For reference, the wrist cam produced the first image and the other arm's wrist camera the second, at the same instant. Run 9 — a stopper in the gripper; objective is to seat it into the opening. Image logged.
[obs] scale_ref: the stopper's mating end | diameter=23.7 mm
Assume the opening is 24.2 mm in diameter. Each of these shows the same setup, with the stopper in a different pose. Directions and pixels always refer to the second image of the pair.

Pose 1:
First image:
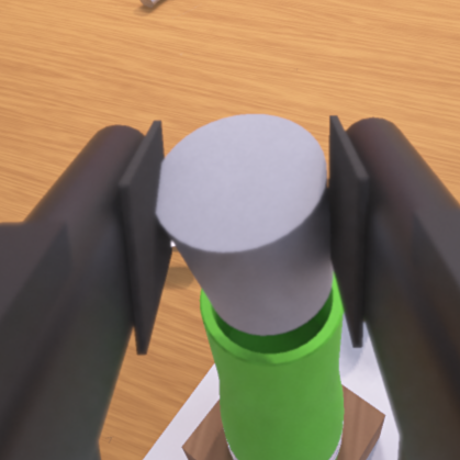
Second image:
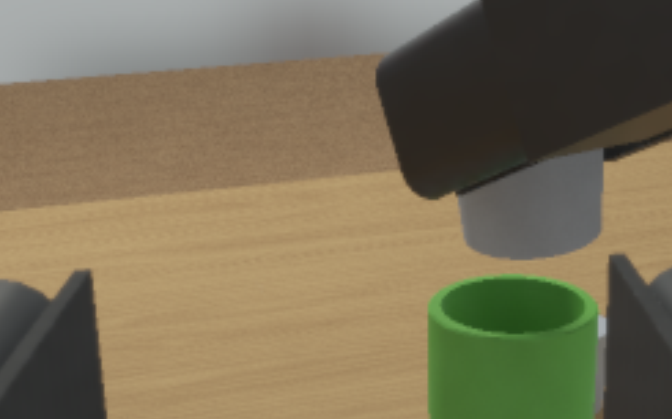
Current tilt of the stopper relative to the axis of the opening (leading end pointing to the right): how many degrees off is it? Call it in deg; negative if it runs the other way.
+5.0
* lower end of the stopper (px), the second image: (532, 230)
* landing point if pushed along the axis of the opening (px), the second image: (530, 311)

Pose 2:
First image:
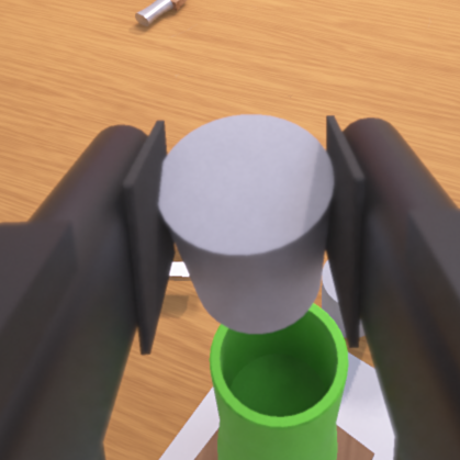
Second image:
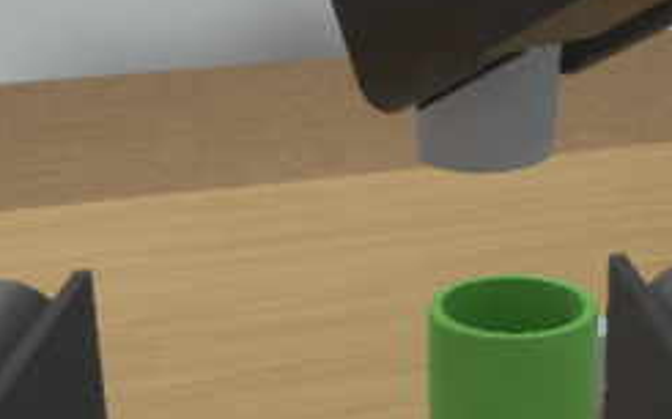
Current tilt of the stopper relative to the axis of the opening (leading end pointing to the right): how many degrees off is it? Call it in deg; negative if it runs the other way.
+1.3
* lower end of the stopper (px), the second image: (484, 149)
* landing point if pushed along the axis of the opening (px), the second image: (482, 303)

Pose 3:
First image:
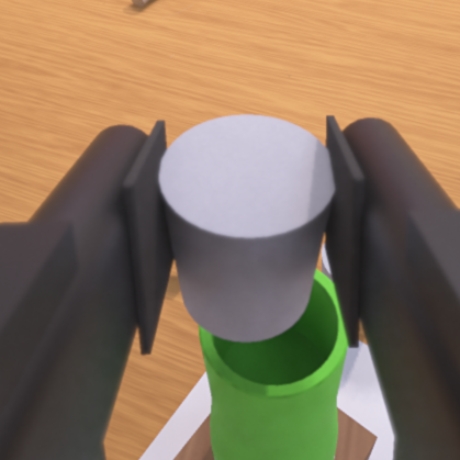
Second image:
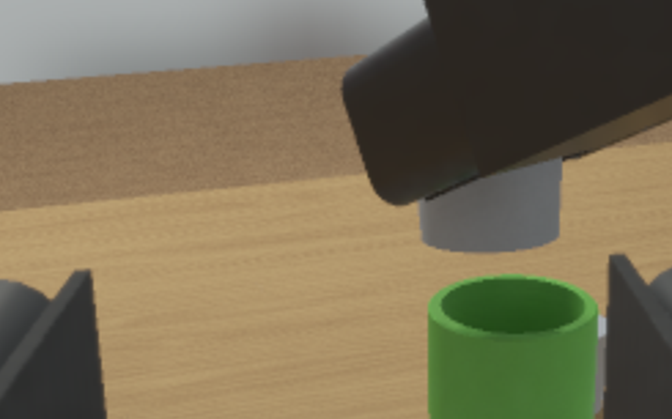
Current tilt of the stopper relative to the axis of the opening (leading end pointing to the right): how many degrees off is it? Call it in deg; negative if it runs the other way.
+2.0
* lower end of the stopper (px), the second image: (489, 236)
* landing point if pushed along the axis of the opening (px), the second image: (489, 310)
